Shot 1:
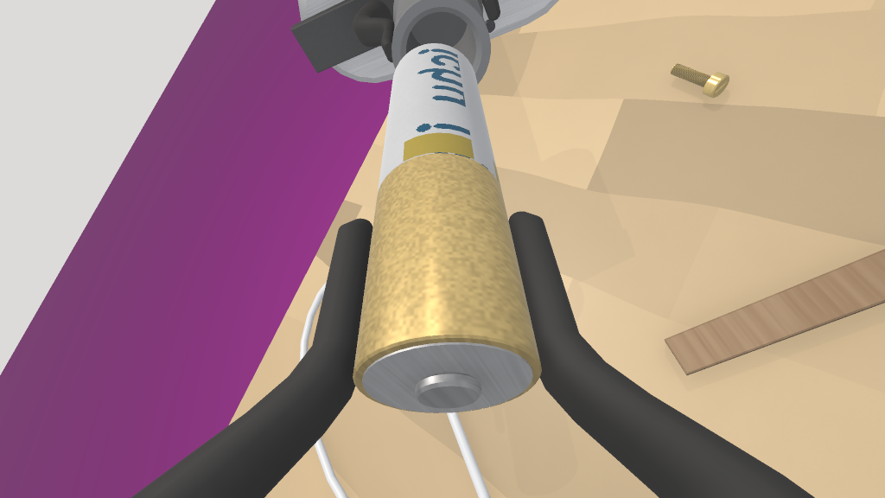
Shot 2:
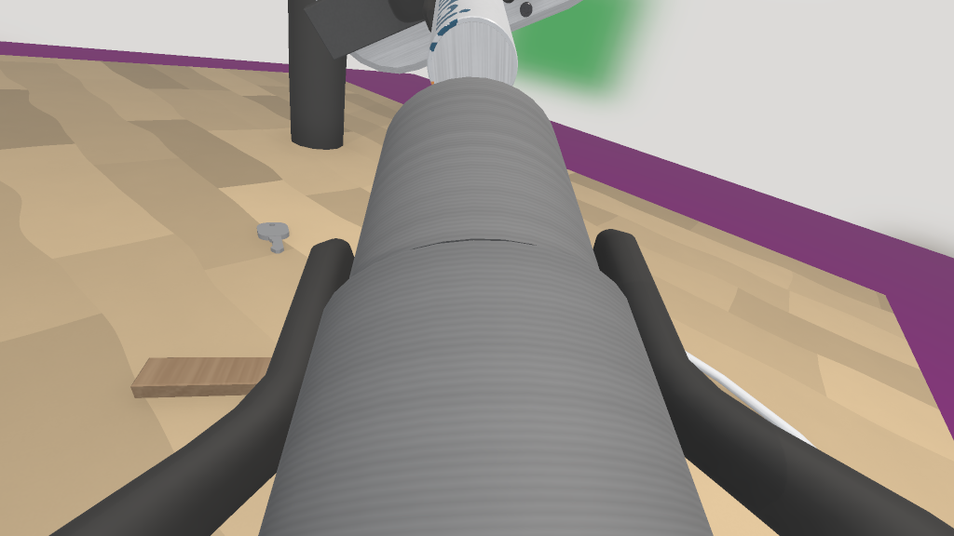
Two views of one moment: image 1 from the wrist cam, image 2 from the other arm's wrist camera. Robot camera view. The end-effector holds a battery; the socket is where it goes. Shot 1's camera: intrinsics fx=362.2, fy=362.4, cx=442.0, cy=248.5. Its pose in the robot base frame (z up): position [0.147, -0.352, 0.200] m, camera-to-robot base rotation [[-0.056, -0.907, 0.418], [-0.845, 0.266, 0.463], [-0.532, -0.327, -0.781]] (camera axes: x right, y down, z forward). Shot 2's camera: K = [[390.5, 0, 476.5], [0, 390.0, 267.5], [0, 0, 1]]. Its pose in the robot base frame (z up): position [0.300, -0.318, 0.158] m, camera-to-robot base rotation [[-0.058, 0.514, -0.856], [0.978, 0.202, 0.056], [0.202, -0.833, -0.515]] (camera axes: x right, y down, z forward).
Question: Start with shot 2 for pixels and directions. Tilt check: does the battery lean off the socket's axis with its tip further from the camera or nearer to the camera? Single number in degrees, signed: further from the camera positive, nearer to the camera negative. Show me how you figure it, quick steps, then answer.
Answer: Tip at (472, 68)
30 mm back along its center line: (469, 22)
If it were straight, that would be at (469, 22)
The difference has a component of 0.0 px nearer to the camera
At about 4.5 px/mm, that's 0.0 / 4.5 = 0.0 mm
Its rear end leans asin(0.0 / 30) = 0° that way
Final answer: 0

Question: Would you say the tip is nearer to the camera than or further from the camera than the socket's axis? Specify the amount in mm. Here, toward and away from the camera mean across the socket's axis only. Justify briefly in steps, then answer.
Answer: Shot 2: tip at (472, 68), socket at (470, 166)
Shot 1: tip at (434, 88), socket at (441, 54)
Let g be the gap along the axis, d the offset away from shot 2's camera, and s the offset to the right in shot 2
s ≈ 1.1 mm
In shot 2 it looks 19.0 mm out along the axis: 0.54 g - 0.84 d + 0.01 s = 19.0
In shot 1 it looks 6.4 mm out along the axis: 0.34 g + 0.91 d + 0.24 s = 6.4
Solving: g = 28.9 mm, d = -4.0 mm
Final answer: 4.0 mm nearer
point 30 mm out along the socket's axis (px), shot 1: (445, 105)
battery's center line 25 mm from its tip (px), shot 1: (437, 153)
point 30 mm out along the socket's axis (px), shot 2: (468, 86)
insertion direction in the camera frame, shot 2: [0.03, 0.74, -0.67]
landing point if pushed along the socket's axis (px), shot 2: (477, 143)
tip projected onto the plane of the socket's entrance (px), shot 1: (432, 41)

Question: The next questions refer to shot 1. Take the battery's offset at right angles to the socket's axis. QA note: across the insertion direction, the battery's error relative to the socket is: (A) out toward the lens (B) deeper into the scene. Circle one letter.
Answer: A

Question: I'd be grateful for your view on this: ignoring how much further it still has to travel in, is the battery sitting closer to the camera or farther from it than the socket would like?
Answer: closer
